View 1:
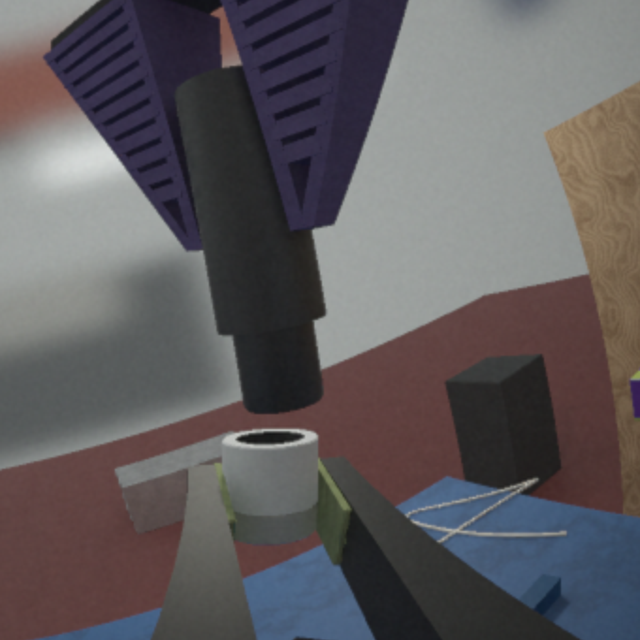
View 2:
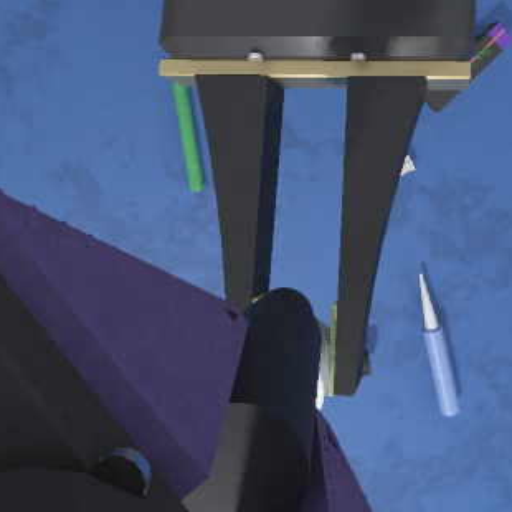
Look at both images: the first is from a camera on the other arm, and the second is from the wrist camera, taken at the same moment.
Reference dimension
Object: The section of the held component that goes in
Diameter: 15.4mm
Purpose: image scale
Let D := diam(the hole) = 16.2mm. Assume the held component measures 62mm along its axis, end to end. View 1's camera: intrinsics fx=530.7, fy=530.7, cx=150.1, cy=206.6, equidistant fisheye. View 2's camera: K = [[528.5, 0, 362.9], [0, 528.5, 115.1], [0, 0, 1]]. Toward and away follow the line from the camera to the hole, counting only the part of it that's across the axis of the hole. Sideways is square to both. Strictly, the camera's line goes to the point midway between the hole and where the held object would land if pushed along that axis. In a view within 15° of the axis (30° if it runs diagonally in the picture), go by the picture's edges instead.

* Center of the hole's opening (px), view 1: (270, 437)
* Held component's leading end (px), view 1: (284, 402)
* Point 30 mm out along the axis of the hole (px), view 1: (266, 315)
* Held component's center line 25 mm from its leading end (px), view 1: (263, 272)
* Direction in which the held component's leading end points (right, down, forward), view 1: [0.17, 0.98, -0.14]
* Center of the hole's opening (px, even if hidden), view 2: (283, 390)
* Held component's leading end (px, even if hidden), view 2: (283, 316)
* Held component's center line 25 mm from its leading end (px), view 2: (270, 360)
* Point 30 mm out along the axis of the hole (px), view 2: (250, 467)
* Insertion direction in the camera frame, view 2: [0.11, -0.08, 0.99]
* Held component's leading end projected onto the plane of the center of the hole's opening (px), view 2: (295, 295)
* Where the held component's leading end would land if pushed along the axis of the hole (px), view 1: (284, 466)
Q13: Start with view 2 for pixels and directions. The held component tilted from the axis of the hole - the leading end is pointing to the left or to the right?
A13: Left
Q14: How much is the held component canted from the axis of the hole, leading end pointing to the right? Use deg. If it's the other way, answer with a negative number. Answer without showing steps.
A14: -5
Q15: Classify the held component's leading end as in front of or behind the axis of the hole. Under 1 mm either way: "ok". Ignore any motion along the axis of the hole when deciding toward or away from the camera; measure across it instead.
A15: In front
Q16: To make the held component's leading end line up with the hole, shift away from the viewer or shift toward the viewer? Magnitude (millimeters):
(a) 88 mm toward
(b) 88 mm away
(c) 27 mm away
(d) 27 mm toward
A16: c
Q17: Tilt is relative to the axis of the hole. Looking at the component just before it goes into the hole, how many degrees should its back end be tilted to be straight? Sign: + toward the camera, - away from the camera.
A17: -8°
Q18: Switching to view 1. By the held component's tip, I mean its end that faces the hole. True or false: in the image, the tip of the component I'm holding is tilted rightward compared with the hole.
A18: True
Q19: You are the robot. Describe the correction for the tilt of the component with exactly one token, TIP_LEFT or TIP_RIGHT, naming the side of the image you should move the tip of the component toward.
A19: TIP_LEFT
